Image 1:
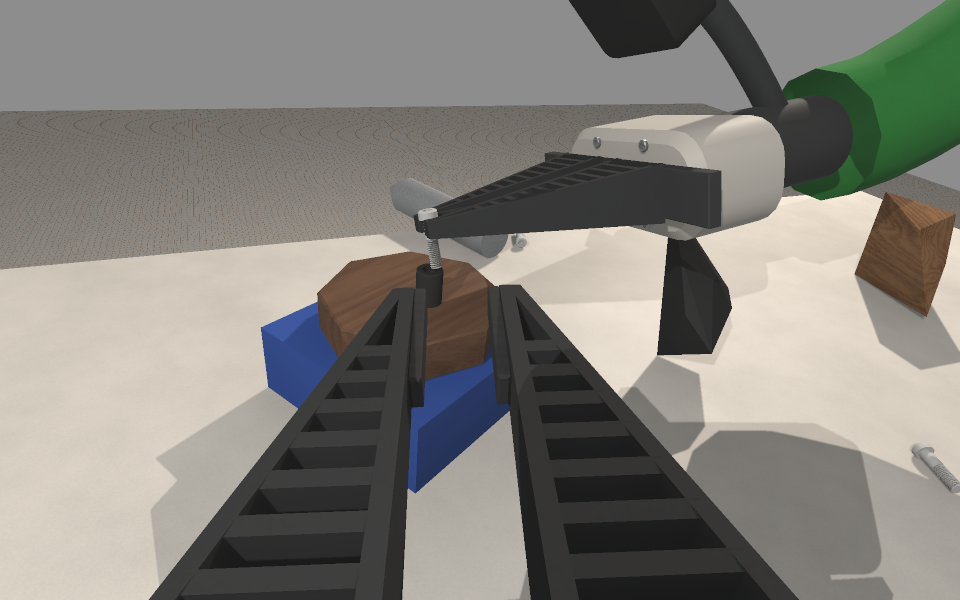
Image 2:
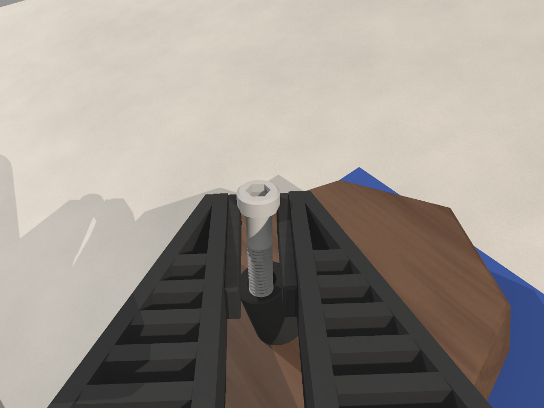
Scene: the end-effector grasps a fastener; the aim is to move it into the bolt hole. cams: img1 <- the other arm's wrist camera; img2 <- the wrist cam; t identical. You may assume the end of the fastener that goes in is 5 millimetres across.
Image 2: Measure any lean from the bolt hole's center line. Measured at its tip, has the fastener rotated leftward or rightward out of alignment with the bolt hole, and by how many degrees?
Leftward, 15.5°
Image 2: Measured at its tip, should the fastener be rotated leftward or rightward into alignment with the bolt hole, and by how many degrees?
Rightward, 15.5°
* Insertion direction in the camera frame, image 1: [-0.08, 0.86, 0.51]
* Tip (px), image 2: (261, 289)
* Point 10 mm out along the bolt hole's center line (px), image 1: (431, 247)
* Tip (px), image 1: (436, 266)
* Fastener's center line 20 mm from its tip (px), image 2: (258, 207)
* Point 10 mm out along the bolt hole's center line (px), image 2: (248, 248)
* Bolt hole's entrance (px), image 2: (262, 280)
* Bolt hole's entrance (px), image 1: (430, 269)
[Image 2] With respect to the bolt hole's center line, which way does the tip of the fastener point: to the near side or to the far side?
Near side
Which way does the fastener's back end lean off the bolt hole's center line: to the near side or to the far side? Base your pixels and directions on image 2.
Far side
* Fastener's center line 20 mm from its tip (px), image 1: (428, 219)
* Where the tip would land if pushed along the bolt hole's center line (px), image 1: (436, 268)
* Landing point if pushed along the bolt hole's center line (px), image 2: (262, 291)
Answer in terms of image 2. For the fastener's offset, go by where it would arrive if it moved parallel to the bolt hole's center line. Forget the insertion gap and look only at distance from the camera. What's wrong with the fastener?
Too close to the camera.
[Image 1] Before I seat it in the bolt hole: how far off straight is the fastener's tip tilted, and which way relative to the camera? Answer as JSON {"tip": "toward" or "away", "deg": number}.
{"tip": "toward", "deg": 10.5}
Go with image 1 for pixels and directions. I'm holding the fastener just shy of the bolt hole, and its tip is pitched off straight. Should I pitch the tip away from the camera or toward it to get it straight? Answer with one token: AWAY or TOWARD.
AWAY
